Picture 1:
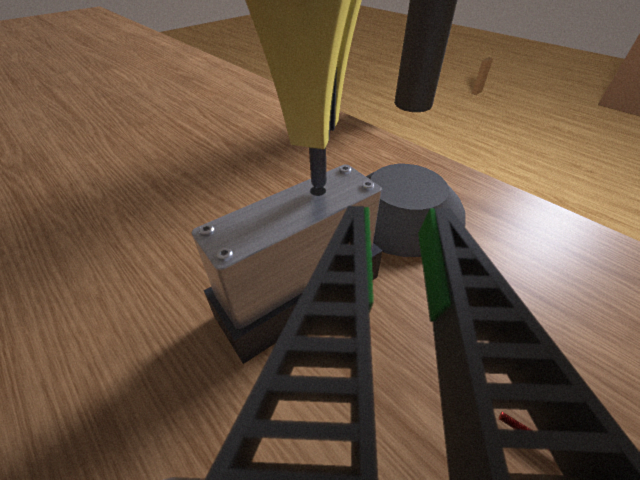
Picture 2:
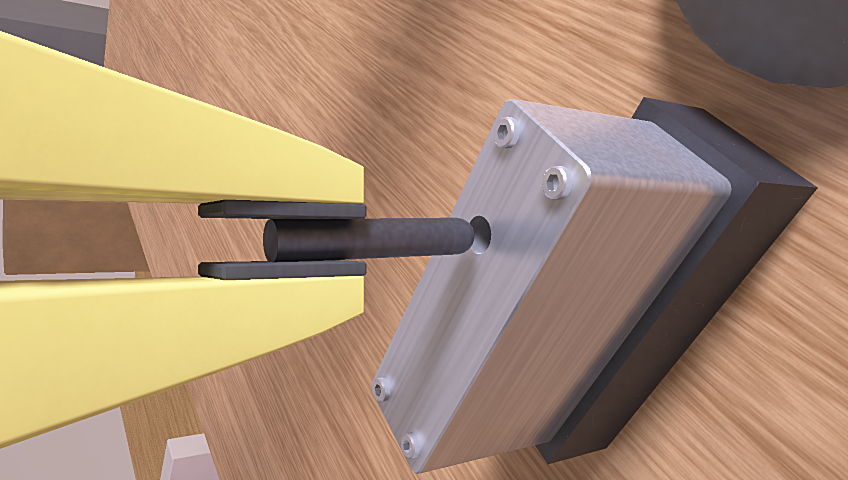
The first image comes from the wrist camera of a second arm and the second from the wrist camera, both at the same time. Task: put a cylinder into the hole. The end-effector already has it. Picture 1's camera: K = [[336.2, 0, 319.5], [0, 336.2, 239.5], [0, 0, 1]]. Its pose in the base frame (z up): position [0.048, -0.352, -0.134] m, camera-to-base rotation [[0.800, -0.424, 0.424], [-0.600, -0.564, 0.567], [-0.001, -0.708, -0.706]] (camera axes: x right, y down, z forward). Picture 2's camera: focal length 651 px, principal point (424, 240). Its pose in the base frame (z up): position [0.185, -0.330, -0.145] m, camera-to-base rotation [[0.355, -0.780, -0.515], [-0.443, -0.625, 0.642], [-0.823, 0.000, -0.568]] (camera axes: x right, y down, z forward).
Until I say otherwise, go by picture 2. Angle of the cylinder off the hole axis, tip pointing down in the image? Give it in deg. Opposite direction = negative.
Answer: -1.5
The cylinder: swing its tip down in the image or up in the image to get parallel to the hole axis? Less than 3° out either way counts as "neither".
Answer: neither
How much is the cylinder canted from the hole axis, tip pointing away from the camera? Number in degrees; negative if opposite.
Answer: -1.5
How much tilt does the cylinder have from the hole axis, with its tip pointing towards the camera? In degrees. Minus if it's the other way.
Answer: 1.5
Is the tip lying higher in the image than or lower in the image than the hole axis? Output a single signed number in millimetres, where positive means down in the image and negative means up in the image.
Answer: 0.2
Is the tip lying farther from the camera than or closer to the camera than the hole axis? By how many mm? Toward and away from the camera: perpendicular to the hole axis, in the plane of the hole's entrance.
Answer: 0.7 mm closer
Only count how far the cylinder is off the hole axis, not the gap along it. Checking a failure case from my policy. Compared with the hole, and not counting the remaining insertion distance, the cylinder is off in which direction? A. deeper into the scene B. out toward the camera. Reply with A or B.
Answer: B
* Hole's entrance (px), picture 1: (317, 190)
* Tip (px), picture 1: (319, 186)
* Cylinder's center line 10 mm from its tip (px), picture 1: (318, 168)
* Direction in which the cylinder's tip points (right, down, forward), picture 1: [0.03, 0.69, 0.72]
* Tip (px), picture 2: (470, 235)
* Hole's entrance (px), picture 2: (478, 234)
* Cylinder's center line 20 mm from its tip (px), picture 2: (381, 238)
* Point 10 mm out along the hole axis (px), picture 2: (438, 234)
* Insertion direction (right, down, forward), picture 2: [0.82, 0.00, 0.57]
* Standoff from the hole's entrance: 2.6 mm
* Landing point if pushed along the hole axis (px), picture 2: (480, 235)
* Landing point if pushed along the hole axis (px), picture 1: (319, 191)
